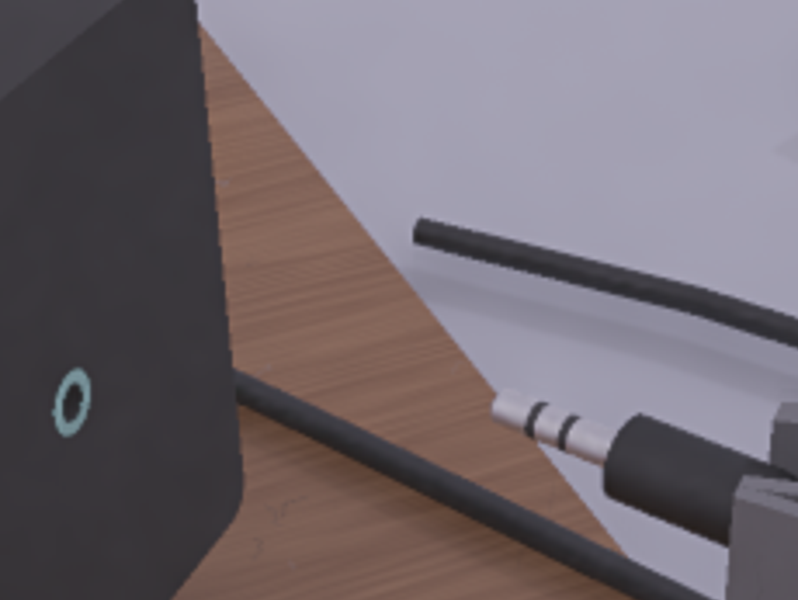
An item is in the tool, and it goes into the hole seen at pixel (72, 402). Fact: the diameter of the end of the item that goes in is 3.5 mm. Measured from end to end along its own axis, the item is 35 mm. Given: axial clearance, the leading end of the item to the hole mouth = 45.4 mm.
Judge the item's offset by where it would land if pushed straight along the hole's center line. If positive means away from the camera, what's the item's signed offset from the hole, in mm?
-5.2 mm
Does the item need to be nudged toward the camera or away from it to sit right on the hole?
Away from it
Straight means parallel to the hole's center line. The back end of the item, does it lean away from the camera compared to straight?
No
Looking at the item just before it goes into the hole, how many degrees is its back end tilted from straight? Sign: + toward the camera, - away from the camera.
+11°
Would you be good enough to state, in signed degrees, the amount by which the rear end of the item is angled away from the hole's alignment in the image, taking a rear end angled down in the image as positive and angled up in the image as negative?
+9°
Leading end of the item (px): (497, 404)
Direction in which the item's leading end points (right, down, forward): [-0.80, -0.38, 0.46]
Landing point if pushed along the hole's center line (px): (66, 307)
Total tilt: 14 degrees
